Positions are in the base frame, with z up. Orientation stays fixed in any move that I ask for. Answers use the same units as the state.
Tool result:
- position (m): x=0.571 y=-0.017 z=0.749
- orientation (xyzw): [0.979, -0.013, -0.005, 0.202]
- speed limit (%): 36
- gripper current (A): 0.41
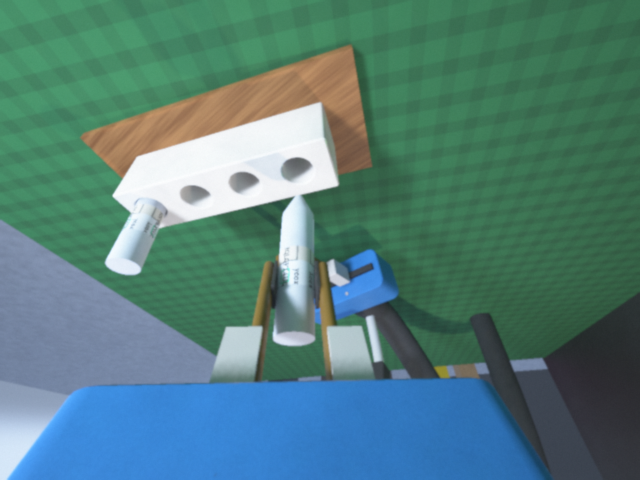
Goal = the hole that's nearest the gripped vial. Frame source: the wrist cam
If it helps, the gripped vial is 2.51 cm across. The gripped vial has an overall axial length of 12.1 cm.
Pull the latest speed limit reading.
36%
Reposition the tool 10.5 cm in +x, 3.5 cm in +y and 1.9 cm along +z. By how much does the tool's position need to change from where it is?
x=0.105 y=0.035 z=0.019
